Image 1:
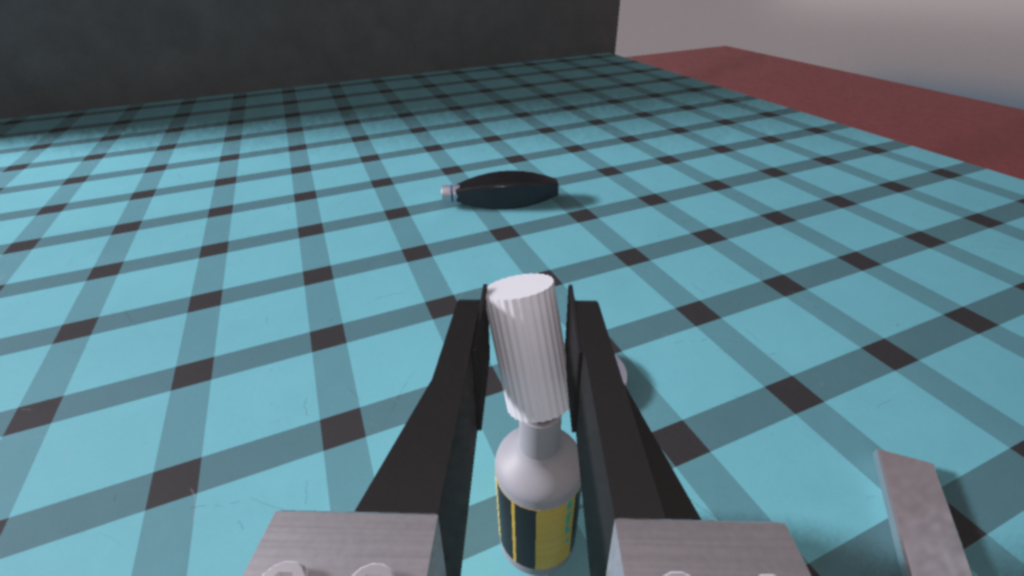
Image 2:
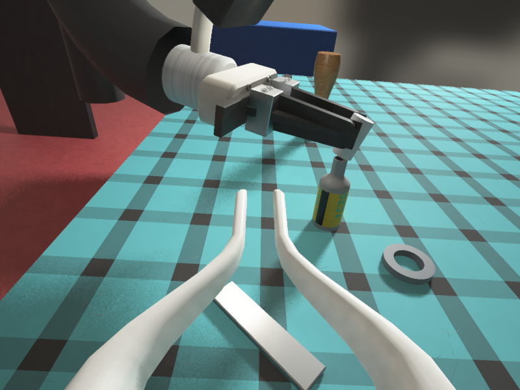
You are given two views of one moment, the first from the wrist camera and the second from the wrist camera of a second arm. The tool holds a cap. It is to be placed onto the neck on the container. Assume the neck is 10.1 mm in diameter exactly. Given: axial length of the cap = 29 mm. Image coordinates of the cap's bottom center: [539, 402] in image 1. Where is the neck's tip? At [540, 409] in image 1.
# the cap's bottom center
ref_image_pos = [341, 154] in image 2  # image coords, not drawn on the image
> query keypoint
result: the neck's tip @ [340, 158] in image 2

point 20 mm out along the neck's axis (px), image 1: [541, 346]
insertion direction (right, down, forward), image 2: [-0.07, 0.84, 0.54]
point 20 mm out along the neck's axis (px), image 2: [347, 131]
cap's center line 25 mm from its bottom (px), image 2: [360, 123]
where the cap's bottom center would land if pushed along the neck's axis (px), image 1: [539, 410]

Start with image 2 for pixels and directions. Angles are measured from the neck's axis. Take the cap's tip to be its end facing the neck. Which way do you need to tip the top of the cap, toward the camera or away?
toward

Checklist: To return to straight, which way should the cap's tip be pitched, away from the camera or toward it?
The tip should be pitched 8° away from the camera.
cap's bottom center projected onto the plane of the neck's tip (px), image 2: [340, 158]
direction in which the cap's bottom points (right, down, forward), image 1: [0.18, 0.93, 0.32]
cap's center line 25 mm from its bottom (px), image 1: [521, 302]
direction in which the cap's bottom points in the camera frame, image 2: [-0.39, 0.79, 0.47]

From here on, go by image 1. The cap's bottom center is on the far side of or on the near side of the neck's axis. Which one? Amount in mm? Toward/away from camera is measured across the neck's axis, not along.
near side, 0.1 mm
